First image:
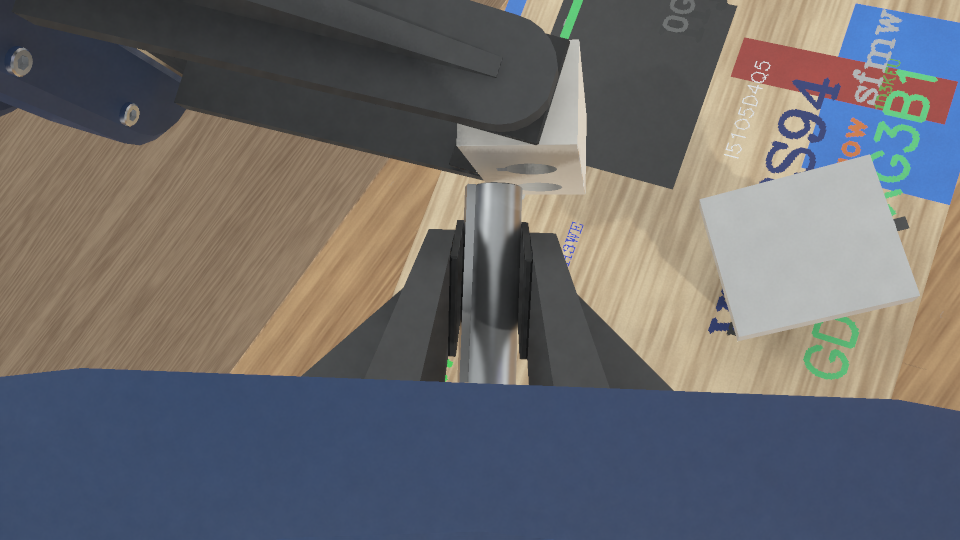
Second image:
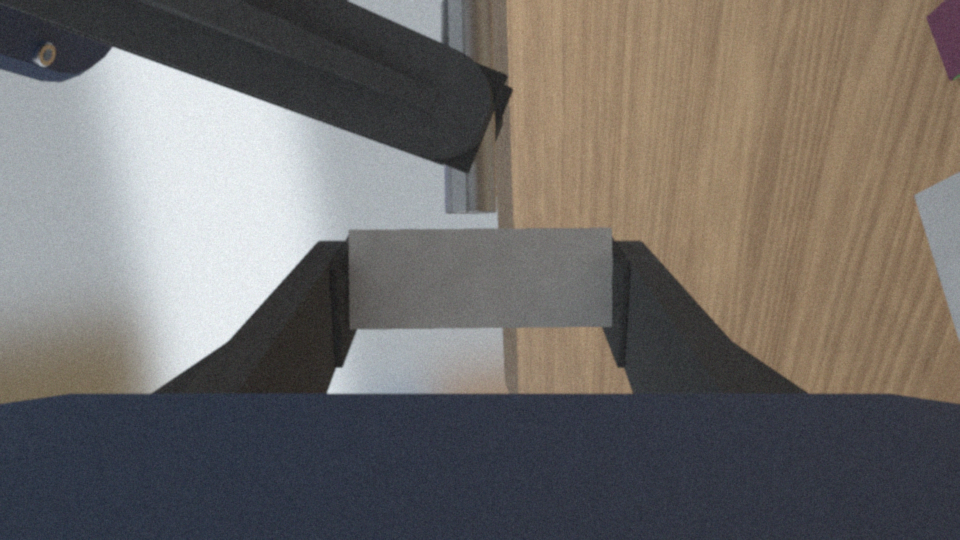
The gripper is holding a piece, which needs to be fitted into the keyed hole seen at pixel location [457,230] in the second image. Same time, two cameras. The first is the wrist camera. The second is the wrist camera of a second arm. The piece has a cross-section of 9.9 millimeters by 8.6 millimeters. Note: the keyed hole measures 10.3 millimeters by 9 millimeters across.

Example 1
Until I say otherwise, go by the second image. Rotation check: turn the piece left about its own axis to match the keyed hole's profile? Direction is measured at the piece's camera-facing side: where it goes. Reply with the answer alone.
No
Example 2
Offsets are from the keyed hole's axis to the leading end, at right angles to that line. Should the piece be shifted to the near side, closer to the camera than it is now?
No
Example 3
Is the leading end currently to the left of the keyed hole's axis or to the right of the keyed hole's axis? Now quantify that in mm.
Right, 2.3 mm
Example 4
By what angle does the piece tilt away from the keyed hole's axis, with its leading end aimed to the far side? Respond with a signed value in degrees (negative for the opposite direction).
0.7
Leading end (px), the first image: [498, 186]
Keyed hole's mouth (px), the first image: [530, 169]
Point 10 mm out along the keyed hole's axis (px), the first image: [529, 227]
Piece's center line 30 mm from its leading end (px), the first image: [491, 359]
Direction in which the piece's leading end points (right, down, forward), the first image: [0.04, -0.99, 0.09]
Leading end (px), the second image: [470, 213]
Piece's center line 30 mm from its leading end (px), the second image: [466, 29]
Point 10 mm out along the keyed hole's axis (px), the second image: [456, 171]
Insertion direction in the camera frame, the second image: [0.01, 1.00, 0.03]
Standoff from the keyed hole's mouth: 2.6 mm
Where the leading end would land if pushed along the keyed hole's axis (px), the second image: [470, 229]
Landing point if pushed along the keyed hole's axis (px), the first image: [498, 172]
